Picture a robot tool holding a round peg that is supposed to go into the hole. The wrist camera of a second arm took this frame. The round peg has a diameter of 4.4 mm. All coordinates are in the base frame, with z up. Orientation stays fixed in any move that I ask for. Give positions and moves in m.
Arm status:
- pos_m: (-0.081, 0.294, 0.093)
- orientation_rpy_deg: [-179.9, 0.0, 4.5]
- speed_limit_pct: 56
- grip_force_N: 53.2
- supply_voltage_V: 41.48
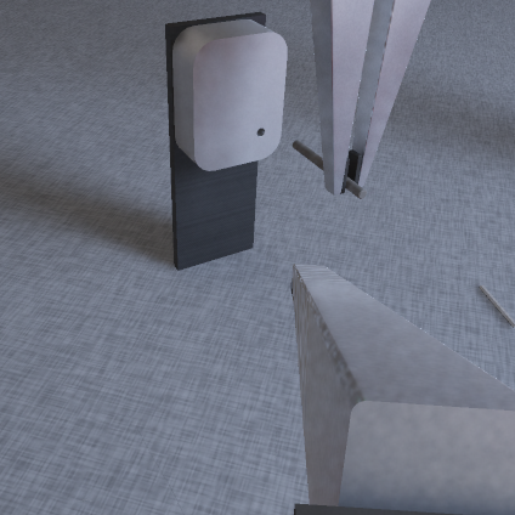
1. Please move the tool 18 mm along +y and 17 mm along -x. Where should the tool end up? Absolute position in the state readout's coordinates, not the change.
(-0.098, 0.312, 0.093)
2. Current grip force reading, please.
53.2 N
